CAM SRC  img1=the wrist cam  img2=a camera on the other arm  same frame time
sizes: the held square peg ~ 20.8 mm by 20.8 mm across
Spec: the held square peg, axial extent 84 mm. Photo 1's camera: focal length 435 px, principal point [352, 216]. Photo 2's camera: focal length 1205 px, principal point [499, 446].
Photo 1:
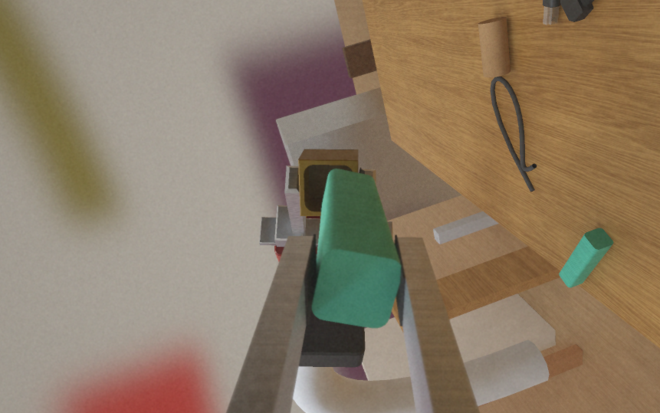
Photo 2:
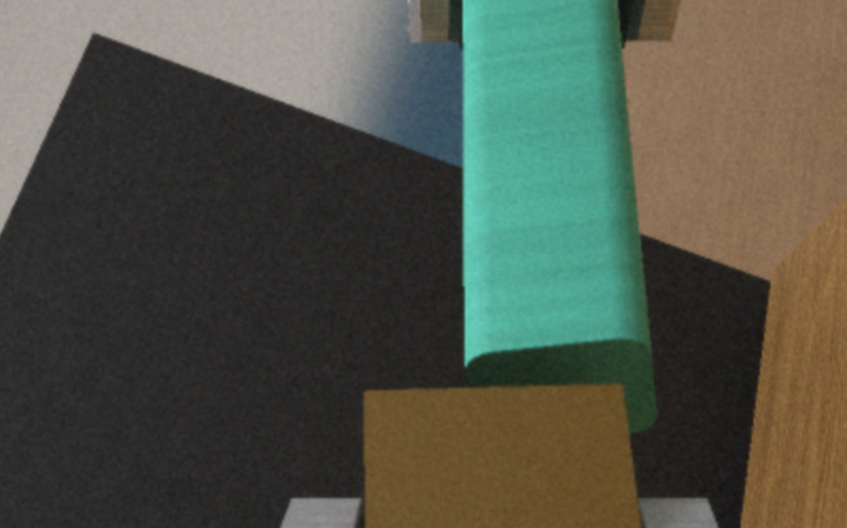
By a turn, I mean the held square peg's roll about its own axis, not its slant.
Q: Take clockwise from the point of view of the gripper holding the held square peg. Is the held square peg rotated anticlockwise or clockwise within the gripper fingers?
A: Clockwise
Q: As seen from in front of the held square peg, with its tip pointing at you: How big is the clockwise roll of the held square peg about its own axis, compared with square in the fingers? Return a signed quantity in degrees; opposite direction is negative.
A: -12
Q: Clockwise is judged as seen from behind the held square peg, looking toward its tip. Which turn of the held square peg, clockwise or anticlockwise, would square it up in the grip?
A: Anticlockwise
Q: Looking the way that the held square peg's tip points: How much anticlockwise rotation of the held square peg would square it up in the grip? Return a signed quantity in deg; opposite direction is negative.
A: 12
